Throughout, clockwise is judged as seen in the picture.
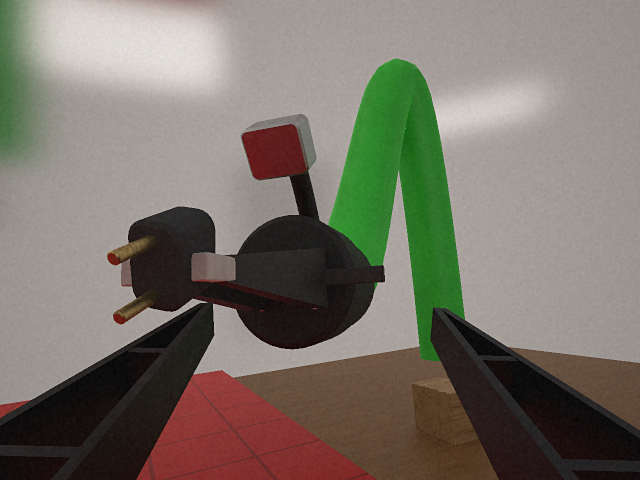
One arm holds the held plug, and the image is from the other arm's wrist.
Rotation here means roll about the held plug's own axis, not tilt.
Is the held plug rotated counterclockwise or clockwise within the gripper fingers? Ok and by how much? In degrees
Clockwise, 14°

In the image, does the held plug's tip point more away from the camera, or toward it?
Toward

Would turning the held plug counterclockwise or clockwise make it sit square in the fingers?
Counterclockwise
